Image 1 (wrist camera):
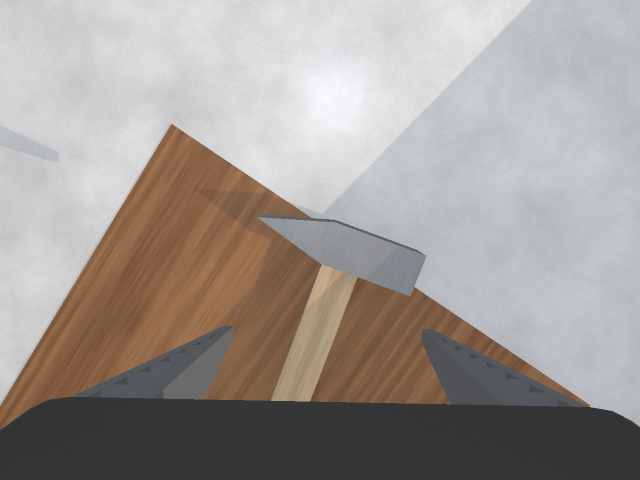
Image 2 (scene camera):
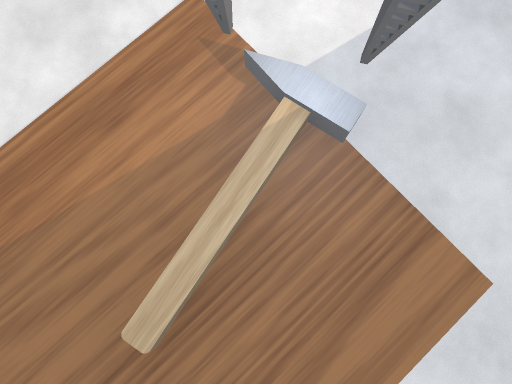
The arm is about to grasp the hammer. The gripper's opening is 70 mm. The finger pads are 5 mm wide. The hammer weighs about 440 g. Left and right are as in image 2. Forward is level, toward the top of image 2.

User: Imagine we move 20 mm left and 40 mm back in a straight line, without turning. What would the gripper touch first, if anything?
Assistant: Nothing
